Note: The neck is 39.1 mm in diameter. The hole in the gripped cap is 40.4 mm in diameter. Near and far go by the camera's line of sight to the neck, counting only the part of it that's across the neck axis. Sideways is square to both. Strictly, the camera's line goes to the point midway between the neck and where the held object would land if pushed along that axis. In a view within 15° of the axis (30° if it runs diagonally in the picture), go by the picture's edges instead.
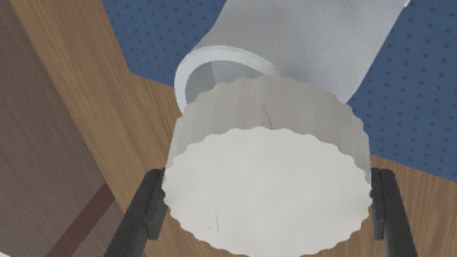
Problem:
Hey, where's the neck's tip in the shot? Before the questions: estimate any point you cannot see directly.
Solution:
(242, 115)
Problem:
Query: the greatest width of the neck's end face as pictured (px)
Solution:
152 px
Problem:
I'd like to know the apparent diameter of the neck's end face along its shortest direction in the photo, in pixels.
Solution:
100 px
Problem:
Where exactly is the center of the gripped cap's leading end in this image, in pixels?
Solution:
(272, 151)
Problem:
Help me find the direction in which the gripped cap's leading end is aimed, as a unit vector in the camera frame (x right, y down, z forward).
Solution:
[0.00, -0.77, 0.64]
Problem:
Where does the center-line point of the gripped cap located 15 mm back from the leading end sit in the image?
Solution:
(268, 200)
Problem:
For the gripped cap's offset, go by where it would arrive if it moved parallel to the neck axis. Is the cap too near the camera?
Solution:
Yes
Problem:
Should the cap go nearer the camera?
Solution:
No
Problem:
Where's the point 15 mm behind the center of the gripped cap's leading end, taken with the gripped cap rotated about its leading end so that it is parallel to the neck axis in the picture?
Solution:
(244, 194)
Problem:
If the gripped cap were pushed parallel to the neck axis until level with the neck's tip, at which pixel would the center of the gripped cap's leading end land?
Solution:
(288, 126)
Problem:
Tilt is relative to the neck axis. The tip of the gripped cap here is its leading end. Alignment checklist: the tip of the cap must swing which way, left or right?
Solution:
right
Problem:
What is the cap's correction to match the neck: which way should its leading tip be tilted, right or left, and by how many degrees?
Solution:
Right, 20 degrees
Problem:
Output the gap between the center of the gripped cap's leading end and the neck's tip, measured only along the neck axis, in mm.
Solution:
9.6 mm
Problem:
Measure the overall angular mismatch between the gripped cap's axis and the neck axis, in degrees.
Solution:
21°
